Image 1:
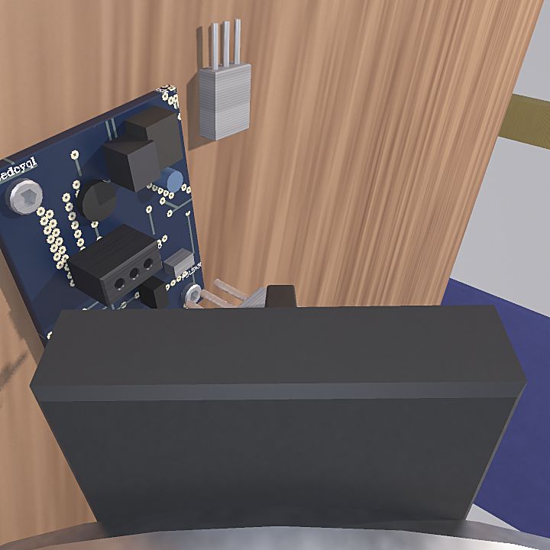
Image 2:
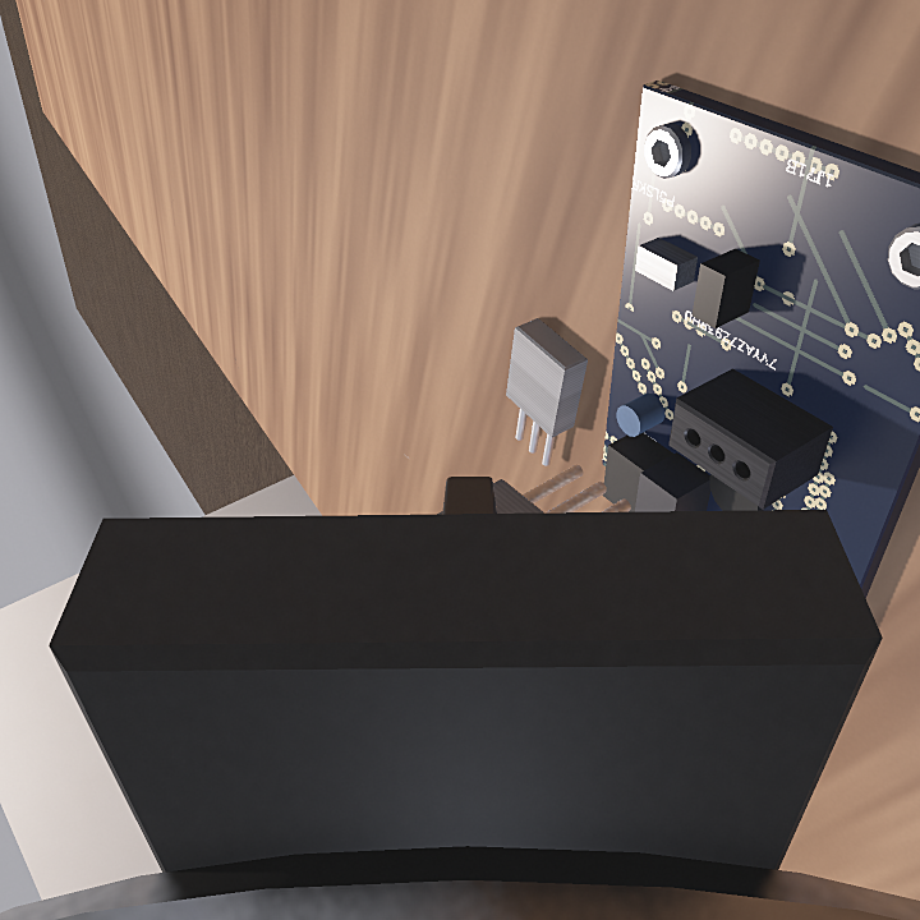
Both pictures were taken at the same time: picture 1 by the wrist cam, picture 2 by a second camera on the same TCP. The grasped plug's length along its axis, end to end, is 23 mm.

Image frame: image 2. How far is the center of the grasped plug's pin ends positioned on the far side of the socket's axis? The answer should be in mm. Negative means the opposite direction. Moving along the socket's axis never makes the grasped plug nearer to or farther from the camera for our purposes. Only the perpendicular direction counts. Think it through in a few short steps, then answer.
Image 2: tip at [601, 487], socket at [716, 454]
Image 1: tip at [202, 292], socket at [134, 273]
Let g be the gap along the axis, d the offset away from image 2's camera, and s the offset downward in image 2
s ≈ -2.9 mm
In image 2 it looks 11.7 mm out along the axis: 0.77 g + 0.64 d + 0.01 s = 11.7
In image 1 it looks -2.8 mm across the axis (down is positive): -0.95 d + 0.32 s = -2.8
Solving: g = 13.6 mm, d = 2.0 mm
Answer: 2.0

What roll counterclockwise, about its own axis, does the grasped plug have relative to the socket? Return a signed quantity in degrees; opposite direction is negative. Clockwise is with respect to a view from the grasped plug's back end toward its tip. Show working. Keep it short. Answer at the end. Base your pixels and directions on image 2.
Across its tip, its midline runs from [574, 467] to [630, 508]
Matched to the socket, that would run from [574, 467] to [630, 508]
So it's rolled about 0°
Answer: 0

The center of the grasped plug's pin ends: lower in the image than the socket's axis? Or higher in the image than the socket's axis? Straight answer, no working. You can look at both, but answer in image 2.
higher

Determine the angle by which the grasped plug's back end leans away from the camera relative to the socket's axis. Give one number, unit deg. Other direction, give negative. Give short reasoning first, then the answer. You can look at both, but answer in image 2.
If it were straight, the grasped plug would be seen about 57° from end-on
It's seen about 56° from end-on
Its back end leans 57 - 56 = 1° toward the camera, so its tip points away from the camera
Answer: -1
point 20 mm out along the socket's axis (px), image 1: [215, 318]
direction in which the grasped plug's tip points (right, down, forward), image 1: [-0.78, -0.40, 0.48]
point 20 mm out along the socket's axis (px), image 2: [579, 532]
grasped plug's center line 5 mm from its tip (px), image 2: [567, 507]
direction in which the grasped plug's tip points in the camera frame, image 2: [0.79, -0.41, 0.45]
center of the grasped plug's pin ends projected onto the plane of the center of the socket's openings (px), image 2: [692, 437]
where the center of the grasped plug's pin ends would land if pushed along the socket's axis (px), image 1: [148, 264]

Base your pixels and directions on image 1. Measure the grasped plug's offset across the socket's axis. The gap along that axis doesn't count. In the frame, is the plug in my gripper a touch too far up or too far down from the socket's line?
up
